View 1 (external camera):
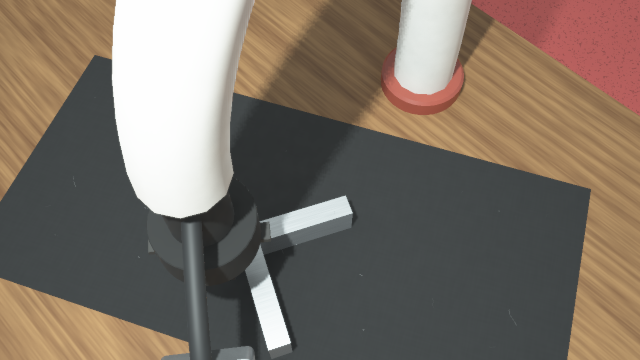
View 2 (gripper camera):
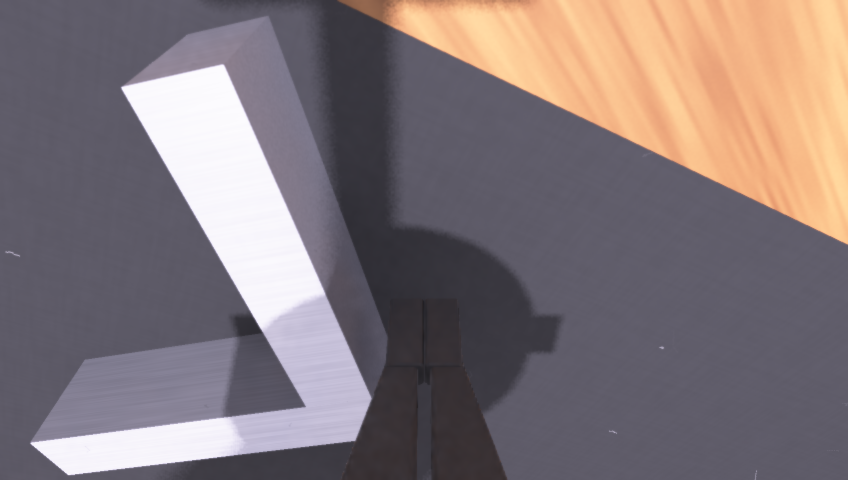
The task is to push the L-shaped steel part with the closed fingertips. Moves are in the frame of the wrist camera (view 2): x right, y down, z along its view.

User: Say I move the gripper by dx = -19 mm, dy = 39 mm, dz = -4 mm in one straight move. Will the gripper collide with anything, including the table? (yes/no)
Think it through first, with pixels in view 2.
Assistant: Path of the gripper's tip: (424, 308) to (356, 448)
Height above the table: 16 mm to 43 mm
After 16 mm, a finger hits the L-shaped steel part at (366, 368).
Answer: yes
